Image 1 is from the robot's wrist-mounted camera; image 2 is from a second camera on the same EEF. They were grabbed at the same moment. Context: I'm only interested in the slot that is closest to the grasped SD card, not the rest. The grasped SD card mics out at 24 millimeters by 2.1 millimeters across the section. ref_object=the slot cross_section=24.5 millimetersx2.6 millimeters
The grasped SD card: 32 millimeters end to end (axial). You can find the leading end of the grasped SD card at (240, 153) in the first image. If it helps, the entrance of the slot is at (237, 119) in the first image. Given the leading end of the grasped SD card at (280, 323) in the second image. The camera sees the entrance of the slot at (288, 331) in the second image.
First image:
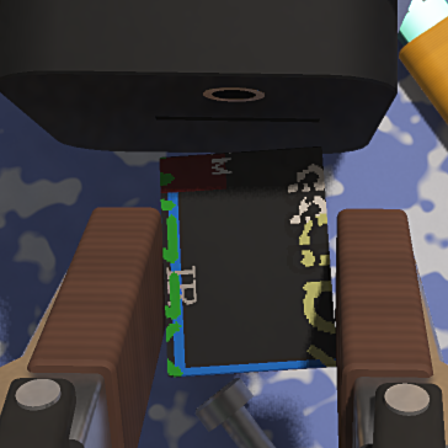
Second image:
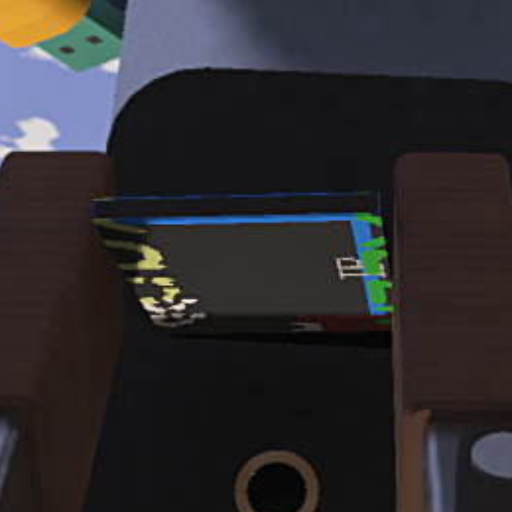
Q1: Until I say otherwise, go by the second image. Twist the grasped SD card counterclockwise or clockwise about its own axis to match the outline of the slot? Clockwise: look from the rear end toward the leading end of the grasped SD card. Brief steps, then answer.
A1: Across its leading end, its midline runs from (162, 324) to (399, 321)
Matched to the slot, that would run from (163, 319) to (399, 326)
So it's rolled about 3° counterclockwise
So: clockwise
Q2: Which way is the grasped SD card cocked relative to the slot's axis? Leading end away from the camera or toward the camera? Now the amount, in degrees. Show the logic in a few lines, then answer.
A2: Leading end at (280, 323)
30 mm back along its center line: (238, 214)
If it were straight, that would be at (266, 190)
The difference has a component of 20.9 px toward the camera
At about 10.7 px/mm, that's 20.9 / 10.7 = 2.0 mm
Its rear end leans asin(2.0 / 30) = 4° that way, so its leading end points away from the camera
So: away, 4°
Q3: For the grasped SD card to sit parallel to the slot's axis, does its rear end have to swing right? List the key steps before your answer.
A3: Leading end at (280, 323)
30 mm back along its center line: (238, 214)
If it were straight, that would be at (266, 190)
The difference has a component of 30.6 px left
At about 11.92 px/mm, that's 30.6 / 11.92 = 2.6 mm
Its rear end leans asin(2.6 / 30) = 5° that way, so its leading end points right
So: yes
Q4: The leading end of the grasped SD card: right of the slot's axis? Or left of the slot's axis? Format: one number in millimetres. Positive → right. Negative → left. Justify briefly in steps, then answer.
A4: Leading end at (280, 323), slot at (288, 331)
Gap along the axis ≈ 5.3 mm
Pushed straight in, it lands at (282, 342)
Its miss has a component of 7.6 px left
Scale that way ≈ 9.65 px/mm
Offset = 7.6 / 9.65 = 0.8 mm
So: -0.8
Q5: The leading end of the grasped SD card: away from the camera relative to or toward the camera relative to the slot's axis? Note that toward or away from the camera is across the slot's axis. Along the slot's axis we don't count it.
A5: toward
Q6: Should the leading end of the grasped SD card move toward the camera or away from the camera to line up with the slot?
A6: away
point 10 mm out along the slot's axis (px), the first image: (236, 185)
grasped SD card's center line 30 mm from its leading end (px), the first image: (252, 357)
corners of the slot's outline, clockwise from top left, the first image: (154, 116), (320, 118), (319, 122), (156, 119)
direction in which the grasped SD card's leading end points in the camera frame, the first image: [-0.06, -0.98, 0.20]
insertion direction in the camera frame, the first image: [0.01, -0.99, 0.12]
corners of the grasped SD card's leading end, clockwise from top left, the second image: (163, 314), (399, 311), (399, 331), (162, 334)
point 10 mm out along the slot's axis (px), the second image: (285, 294)
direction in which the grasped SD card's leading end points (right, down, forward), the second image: [0.11, 0.41, 0.91]
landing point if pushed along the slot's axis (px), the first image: (241, 117)
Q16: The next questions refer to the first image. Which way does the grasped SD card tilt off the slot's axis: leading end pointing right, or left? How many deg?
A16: left, 4°
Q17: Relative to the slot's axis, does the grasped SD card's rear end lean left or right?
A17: right
